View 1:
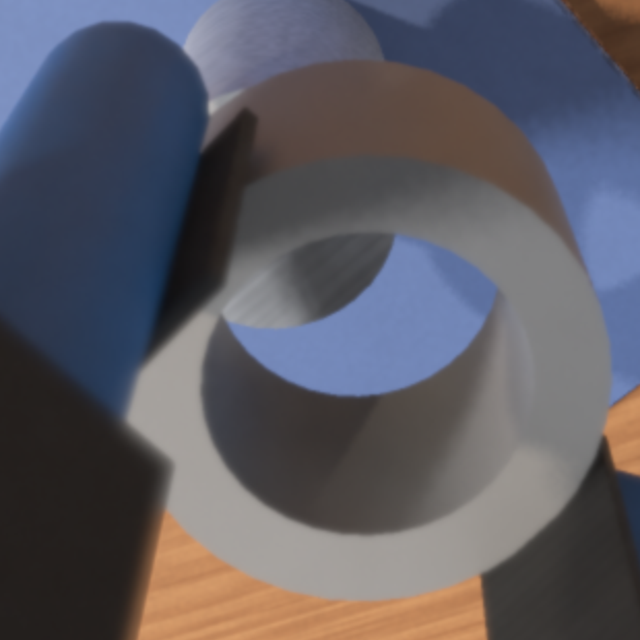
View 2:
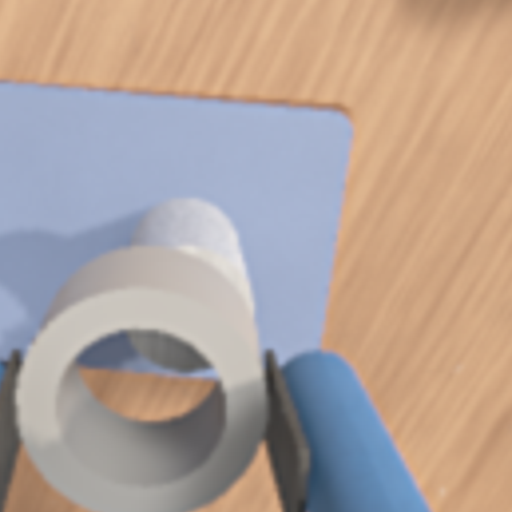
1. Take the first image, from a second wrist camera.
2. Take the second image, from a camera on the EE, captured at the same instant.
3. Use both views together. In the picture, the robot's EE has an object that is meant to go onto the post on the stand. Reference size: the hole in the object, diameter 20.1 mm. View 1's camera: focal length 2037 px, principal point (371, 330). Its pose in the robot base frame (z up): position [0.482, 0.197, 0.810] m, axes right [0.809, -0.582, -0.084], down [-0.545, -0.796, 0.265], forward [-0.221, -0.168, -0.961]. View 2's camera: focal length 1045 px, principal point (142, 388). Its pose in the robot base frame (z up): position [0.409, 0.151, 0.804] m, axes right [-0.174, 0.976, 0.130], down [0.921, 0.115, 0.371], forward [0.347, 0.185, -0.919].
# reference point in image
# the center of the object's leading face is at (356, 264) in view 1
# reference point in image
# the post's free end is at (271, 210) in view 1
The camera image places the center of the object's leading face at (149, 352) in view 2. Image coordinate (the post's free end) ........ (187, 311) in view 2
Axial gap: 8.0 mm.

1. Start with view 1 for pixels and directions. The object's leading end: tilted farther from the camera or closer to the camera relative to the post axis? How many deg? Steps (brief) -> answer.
If it were straight, the object would be seen about 20° from end-on
It's seen about 21° from end-on
Its rear end leans 21 - 20 = 1° farther from the camera, so its leading end points closer to the camera
Answer: closer, 1°
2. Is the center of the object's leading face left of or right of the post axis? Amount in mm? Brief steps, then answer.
Leading end at (356, 264), post at (271, 210)
Gap along the axis ≈ 8.0 mm
Pushed straight on, it lands at (355, 226)
Its miss has a component of 84.7 px right
Scale that way ≈ 13.74 px/mm
Offset = 84.7 / 13.74 = 6.2 mm
Answer: right, 6.2 mm
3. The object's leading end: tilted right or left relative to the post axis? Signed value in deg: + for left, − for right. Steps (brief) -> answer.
Leading end at (356, 264)
20 mm back along its center line: (367, 385)
If it were straight, that would be at (360, 379)
The difference has a component of 7.4 px right
At about 16.59 px/mm, that's 7.4 / 16.59 = 0.4 mm
Its rear end leans asin(0.4 / 20) = 1° that way, so its leading end points left
Answer: +1
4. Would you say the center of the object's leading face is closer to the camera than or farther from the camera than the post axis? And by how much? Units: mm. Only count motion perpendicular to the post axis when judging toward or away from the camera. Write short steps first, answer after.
View 1: leading end at (356, 264), post at (271, 210)
View 2: leading end at (149, 352), post at (187, 311)
Let g be the gap along the axis, d the offset away from view 1's camera, and s the offset to the right in view 1
s ≈ 6.2 mm
In view 1 it looks 3.2 mm out along the axis: 0.32 g + 0.94 d - 0.06 s = 3.2
In view 2 it looks 5.2 mm out along the axis: 0.29 g - 0.75 d + 0.59 s = 5.2
Solving: g = 8.1 mm, d = 1.1 mm
Answer: farther, 1.1 mm
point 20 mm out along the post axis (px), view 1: (262, 311)
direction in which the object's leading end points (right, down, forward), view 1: [-0.04, -0.39, 0.92]
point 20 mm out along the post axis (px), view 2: (190, 358)
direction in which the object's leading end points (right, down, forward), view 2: [0.05, -0.36, 0.93]
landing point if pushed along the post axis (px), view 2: (150, 333)
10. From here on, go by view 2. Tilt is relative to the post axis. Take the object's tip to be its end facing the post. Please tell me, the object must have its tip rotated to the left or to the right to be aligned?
To the left.
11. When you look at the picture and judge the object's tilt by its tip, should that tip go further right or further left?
The tip should go further left.
